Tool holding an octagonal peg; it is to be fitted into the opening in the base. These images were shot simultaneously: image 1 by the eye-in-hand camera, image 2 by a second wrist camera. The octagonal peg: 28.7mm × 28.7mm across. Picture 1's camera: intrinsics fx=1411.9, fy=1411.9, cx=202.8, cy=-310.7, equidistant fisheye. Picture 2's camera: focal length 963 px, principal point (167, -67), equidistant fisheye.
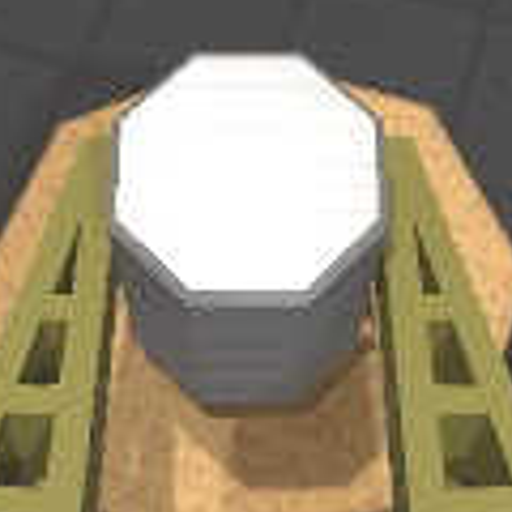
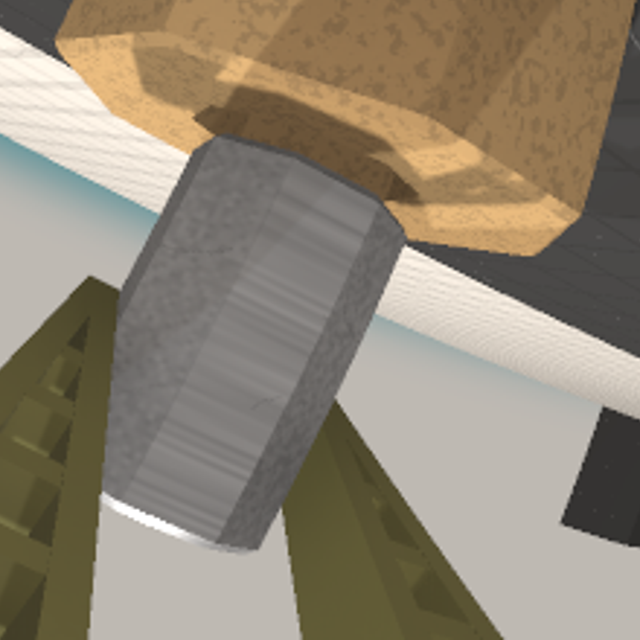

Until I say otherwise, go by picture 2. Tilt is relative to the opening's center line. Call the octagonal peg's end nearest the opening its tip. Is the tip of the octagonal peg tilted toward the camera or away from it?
away

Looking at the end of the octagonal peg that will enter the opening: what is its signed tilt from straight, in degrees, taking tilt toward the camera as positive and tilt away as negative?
-3°

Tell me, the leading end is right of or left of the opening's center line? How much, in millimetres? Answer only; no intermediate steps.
1.2 mm right

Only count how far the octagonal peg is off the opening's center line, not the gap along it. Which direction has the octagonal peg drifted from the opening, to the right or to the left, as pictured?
It has drifted to the right.

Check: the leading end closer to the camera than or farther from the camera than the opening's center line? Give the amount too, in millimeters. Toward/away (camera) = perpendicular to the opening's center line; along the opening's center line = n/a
0.3 mm farther
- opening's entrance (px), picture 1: (258, 309)
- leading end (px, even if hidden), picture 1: (247, 301)
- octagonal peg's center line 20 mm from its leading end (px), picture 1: (247, 253)
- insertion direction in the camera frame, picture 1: [0.10, 0.70, 0.71]
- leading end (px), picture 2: (302, 185)
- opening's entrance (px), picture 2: (303, 157)
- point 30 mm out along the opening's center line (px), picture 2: (218, 367)
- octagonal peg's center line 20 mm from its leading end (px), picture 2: (236, 321)
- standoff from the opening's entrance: 3.5 mm
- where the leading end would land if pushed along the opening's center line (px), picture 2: (311, 160)
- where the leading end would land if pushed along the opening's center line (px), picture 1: (249, 310)

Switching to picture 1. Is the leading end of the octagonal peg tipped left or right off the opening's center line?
left

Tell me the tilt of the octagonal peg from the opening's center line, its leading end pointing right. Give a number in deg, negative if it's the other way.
-4
